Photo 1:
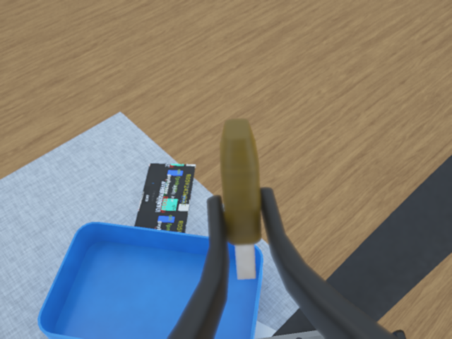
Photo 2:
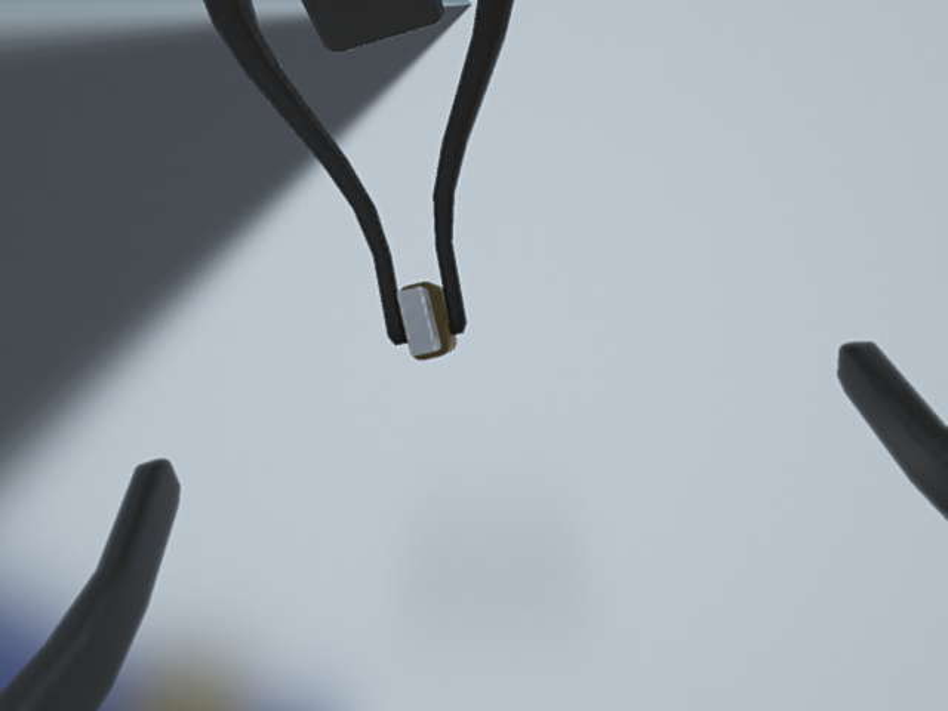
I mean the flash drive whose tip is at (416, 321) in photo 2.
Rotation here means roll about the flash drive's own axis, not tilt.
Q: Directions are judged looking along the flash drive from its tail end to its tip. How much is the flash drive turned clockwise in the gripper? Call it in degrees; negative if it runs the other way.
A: 3

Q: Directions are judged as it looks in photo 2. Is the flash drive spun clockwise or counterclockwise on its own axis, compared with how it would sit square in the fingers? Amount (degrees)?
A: 3° counterclockwise

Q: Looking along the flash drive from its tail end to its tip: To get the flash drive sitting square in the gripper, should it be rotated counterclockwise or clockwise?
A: counterclockwise

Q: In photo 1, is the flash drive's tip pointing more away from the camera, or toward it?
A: away
